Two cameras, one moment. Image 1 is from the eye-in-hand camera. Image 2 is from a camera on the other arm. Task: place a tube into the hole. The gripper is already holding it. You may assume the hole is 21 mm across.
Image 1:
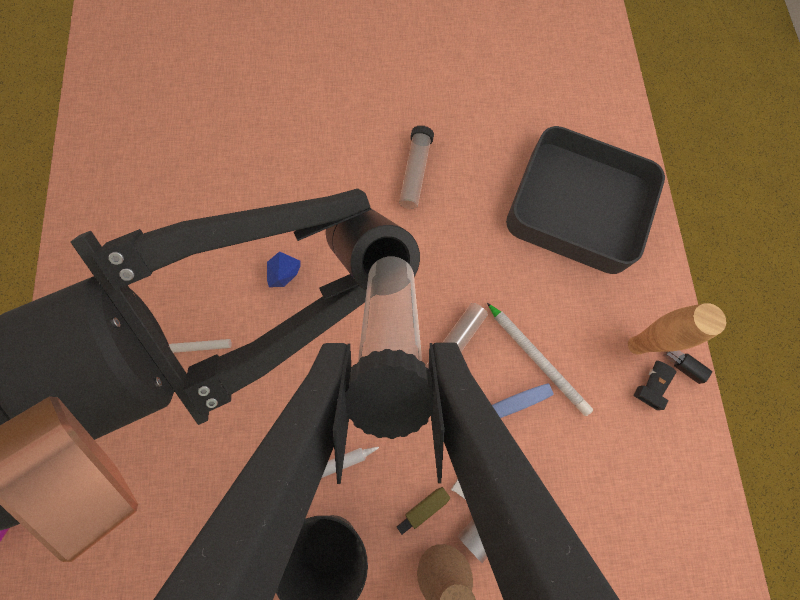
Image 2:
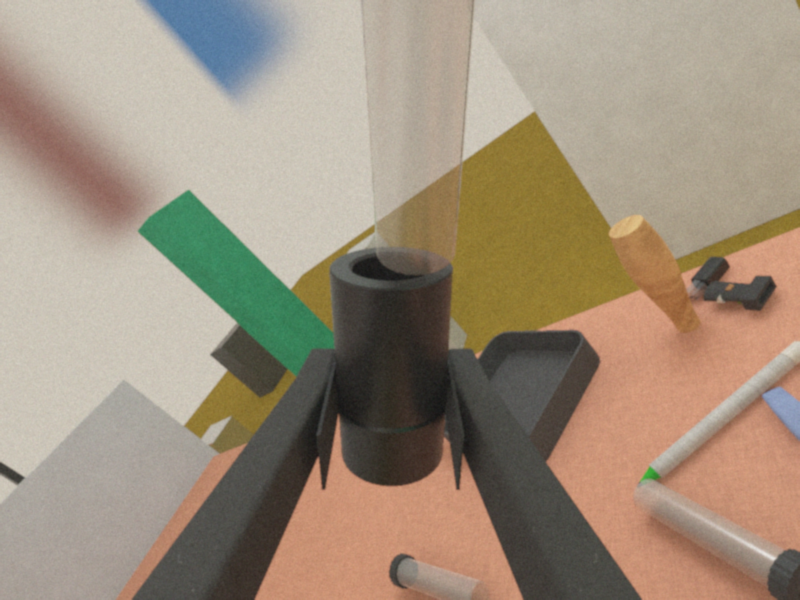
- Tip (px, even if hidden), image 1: (391, 277)
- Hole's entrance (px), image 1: (386, 261)
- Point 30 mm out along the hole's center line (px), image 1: (408, 281)
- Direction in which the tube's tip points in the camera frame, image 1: [-0.01, -0.45, 0.89]
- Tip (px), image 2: (415, 252)
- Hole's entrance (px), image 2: (391, 265)
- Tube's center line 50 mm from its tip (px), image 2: (417, 37)
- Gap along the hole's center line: 4 mm
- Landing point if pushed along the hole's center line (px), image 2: (415, 266)
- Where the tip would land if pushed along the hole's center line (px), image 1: (388, 274)
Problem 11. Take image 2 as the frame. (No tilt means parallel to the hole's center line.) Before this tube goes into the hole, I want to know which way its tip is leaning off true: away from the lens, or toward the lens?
Away from the lens
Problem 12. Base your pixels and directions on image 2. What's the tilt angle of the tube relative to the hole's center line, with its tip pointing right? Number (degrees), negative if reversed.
0.9
